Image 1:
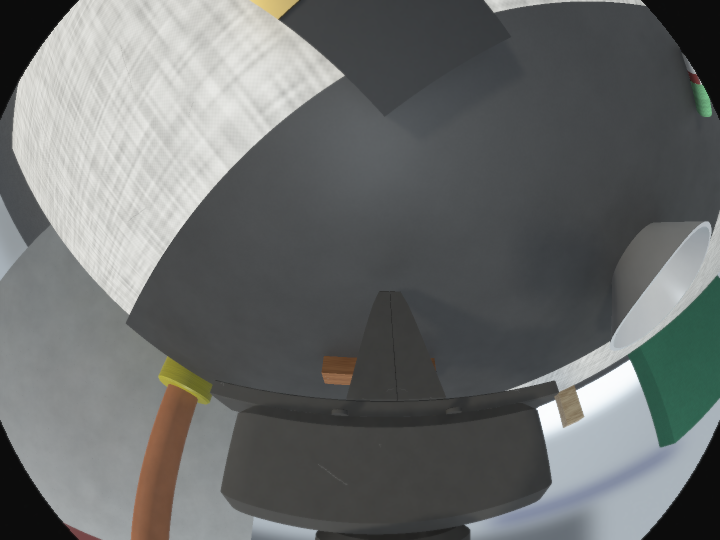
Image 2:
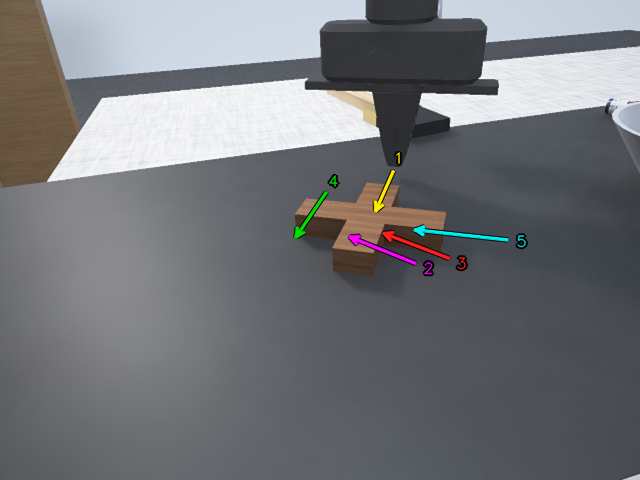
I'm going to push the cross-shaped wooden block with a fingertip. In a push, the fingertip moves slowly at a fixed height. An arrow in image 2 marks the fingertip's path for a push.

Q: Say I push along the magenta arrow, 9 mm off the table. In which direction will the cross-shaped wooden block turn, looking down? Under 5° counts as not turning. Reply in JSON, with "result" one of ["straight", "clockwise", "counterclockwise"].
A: {"result": "clockwise"}
